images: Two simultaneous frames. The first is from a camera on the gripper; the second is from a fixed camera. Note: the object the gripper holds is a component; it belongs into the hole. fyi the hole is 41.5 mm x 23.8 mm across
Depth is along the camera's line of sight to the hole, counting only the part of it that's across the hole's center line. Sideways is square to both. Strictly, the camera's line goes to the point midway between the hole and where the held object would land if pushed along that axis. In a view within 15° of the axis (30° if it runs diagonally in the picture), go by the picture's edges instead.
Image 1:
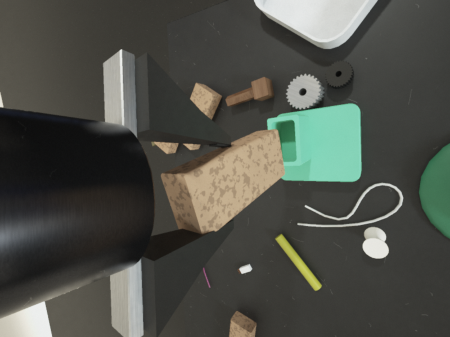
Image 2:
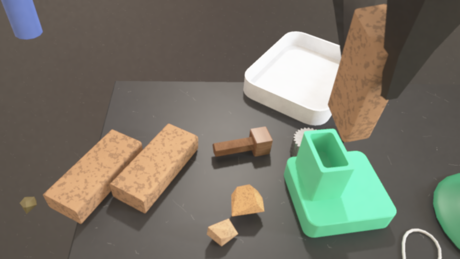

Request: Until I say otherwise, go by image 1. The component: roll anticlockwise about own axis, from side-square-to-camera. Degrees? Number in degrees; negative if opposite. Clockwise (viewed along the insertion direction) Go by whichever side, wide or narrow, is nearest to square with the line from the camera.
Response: -26
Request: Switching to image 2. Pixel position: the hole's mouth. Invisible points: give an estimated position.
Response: [328, 149]
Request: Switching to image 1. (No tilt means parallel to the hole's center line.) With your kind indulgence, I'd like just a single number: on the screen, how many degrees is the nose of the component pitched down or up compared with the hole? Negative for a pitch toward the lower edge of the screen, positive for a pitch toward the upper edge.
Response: +9°
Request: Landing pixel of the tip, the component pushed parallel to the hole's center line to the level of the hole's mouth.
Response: [286, 148]
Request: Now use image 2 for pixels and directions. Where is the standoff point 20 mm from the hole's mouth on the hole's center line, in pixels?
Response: [334, 134]
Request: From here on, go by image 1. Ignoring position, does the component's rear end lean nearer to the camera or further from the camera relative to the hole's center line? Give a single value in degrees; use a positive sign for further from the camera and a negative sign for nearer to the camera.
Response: +11
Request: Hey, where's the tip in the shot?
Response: [269, 153]
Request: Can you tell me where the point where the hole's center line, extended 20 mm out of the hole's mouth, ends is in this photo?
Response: [276, 143]
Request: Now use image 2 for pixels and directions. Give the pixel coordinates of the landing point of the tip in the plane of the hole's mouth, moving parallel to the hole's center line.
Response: [333, 154]
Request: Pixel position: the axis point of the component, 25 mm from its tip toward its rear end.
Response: [355, 100]
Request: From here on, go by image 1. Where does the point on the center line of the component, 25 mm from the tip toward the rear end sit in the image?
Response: [253, 163]
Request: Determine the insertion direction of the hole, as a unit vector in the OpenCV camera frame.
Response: [0.55, -0.17, 0.82]
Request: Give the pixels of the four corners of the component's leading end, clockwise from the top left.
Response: [254, 131], [277, 128], [285, 175], [262, 174]
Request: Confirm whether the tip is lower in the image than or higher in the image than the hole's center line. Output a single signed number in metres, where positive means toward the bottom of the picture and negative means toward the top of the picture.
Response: +0.0071
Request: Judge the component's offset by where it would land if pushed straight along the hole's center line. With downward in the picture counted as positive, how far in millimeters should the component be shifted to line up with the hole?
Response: -7.1 mm
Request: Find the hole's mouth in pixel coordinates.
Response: [283, 141]
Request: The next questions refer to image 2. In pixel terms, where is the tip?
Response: [347, 119]
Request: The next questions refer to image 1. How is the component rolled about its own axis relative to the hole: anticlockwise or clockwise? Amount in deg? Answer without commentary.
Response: Anticlockwise, 1°
